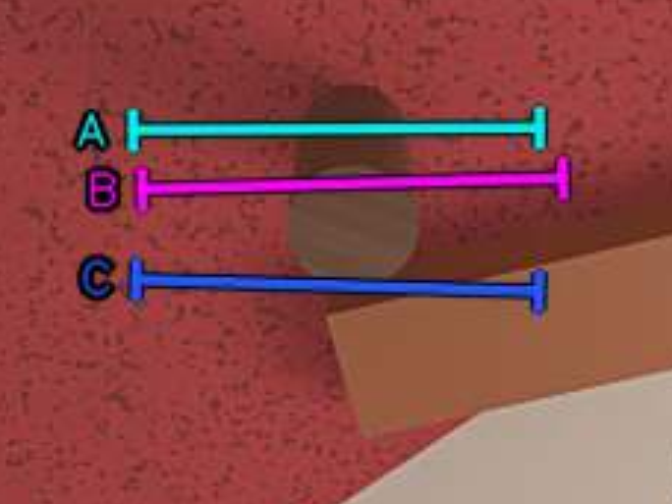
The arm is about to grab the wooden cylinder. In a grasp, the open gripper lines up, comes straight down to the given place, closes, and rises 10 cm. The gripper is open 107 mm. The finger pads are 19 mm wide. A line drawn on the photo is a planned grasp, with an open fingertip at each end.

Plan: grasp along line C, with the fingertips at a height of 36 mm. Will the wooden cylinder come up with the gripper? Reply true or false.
false
